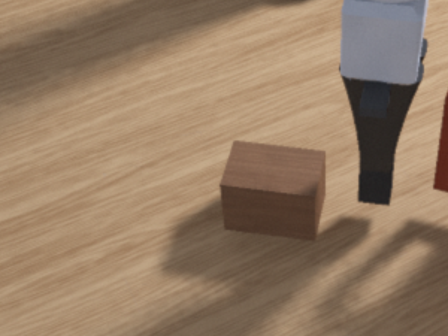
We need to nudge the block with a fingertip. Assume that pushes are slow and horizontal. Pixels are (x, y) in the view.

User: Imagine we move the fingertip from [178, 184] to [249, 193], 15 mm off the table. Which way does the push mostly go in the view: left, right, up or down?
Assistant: right

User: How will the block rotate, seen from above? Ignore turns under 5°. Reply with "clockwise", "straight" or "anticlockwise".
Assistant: straight
